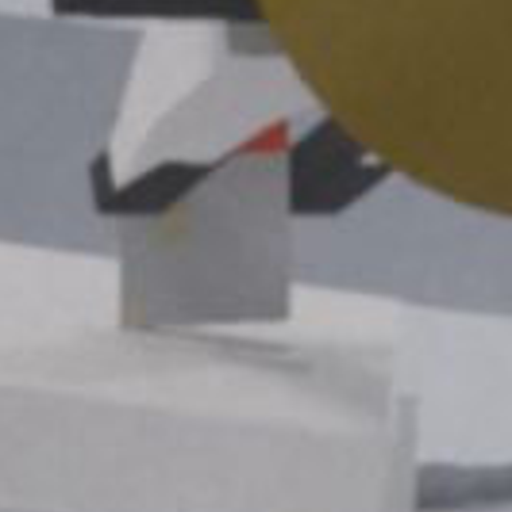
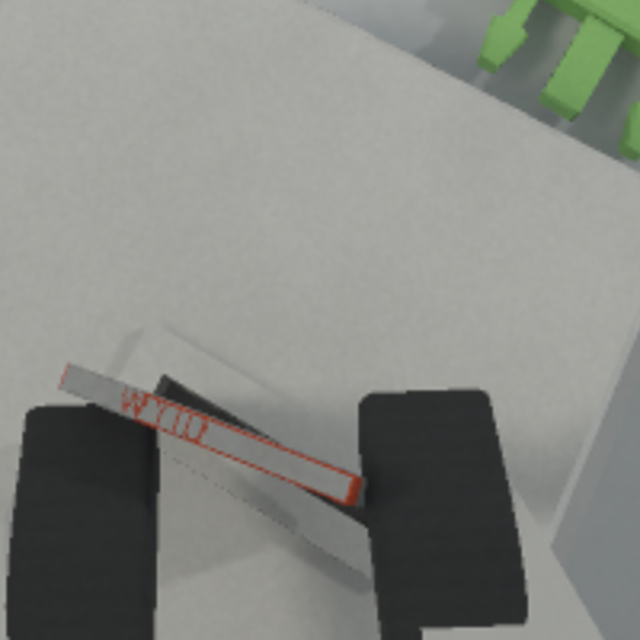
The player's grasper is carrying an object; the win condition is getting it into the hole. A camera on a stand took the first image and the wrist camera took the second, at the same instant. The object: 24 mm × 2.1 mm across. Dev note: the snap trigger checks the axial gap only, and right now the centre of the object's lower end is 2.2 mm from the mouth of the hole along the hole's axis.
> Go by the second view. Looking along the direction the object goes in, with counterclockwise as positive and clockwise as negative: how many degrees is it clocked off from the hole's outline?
8.9°
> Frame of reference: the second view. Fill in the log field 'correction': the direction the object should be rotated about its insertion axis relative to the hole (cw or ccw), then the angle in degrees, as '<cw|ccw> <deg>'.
cw 8.9
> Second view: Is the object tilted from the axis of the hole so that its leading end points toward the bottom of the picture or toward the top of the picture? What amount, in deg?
1.4 degrees down
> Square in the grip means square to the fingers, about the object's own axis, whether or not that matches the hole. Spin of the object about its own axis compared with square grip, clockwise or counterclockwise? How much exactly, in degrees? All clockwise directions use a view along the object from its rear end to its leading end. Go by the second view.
22.3 degrees clockwise
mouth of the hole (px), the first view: (202, 338)
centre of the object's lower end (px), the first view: (204, 323)
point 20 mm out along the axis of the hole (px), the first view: (222, 203)
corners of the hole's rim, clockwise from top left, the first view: (118, 323), (288, 348), (287, 353), (116, 328)
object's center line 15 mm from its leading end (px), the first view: (203, 223)
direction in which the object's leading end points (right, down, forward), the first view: [0.06, 0.93, 0.37]
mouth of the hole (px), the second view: (264, 449)
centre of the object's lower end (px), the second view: (264, 450)
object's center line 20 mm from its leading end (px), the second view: (228, 439)
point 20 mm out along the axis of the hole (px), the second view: (266, 445)
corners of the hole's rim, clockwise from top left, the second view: (163, 373), (382, 504), (370, 530), (150, 397)
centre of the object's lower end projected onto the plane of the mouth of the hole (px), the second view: (264, 450)
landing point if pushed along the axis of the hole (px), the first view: (202, 338)
